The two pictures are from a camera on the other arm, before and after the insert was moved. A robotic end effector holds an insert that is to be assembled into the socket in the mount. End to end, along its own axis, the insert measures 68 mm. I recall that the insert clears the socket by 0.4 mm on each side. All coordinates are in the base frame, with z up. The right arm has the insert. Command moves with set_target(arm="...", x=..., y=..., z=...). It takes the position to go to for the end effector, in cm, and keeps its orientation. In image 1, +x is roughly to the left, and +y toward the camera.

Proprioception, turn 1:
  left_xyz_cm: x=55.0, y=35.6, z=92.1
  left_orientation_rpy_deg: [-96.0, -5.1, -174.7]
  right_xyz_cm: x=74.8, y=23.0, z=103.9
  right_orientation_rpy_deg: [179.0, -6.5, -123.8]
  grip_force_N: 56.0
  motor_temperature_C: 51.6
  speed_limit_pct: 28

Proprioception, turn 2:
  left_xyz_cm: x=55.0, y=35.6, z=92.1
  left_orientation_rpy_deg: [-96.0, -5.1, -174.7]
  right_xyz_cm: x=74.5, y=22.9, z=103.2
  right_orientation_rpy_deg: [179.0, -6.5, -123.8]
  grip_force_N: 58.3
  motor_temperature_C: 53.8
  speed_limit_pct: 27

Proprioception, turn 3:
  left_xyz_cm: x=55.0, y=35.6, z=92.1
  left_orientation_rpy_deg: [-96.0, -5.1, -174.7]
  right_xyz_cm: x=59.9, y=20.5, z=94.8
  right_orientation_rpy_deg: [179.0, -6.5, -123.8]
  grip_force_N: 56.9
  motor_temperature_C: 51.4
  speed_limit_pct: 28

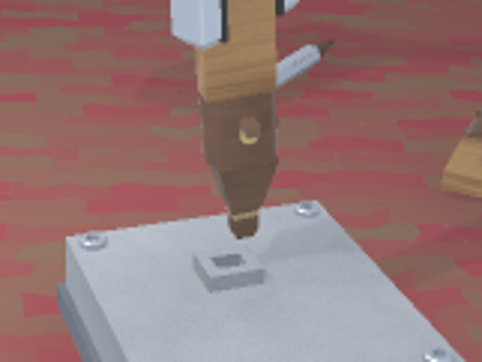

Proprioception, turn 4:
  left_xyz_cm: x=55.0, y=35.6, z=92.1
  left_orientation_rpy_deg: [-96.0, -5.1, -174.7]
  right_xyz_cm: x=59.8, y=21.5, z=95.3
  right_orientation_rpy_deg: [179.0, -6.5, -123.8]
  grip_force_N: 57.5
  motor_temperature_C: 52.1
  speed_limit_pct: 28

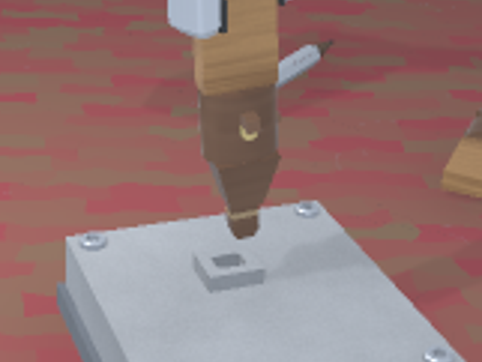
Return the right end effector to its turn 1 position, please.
set_target(arm="right", x=74.8, y=23.0, z=103.9)
